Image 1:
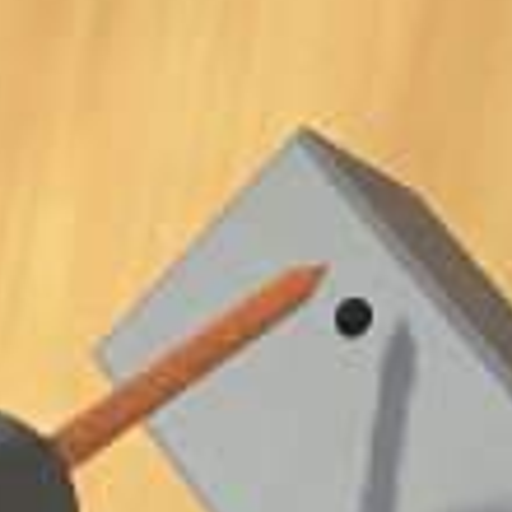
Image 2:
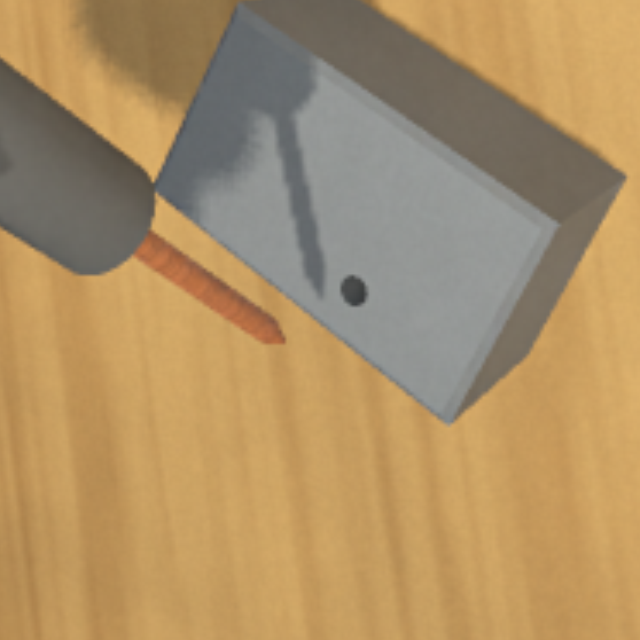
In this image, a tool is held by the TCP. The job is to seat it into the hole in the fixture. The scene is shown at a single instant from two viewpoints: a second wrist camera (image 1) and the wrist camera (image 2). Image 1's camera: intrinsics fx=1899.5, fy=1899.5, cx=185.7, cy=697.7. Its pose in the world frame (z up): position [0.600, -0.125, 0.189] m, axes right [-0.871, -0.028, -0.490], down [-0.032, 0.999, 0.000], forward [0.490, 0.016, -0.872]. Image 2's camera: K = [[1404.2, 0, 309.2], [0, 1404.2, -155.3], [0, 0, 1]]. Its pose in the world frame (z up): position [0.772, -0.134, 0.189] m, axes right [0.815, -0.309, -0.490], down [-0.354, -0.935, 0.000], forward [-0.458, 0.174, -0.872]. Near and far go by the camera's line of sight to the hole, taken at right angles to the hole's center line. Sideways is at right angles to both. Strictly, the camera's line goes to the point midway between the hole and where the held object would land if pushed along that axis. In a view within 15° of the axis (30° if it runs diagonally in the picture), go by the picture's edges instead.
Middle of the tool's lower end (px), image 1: (326, 266)
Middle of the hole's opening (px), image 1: (353, 317)
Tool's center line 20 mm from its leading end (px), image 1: (190, 362)
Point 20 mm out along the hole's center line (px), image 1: (253, 275)
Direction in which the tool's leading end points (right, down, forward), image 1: [0.58, -0.52, 0.63]
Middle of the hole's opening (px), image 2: (353, 291)
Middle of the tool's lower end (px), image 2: (284, 342)
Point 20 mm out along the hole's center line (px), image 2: (274, 338)
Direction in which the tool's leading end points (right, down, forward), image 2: [0.42, 0.56, 0.72]
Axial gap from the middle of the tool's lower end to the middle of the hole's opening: 13 mm
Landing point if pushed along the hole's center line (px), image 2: (336, 310)
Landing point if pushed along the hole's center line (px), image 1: (388, 295)
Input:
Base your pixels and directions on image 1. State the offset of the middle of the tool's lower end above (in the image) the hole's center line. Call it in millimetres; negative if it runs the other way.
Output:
3
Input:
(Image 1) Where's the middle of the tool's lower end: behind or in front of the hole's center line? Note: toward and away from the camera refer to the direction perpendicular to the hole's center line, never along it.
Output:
In front
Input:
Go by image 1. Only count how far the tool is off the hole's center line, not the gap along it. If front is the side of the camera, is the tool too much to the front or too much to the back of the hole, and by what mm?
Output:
Too much to the front, 2 mm.
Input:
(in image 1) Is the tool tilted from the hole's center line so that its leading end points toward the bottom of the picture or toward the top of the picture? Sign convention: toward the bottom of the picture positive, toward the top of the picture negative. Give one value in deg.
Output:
-34
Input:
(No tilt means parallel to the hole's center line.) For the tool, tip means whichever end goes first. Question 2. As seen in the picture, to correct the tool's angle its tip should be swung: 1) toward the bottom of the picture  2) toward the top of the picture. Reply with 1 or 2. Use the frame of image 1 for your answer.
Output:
1
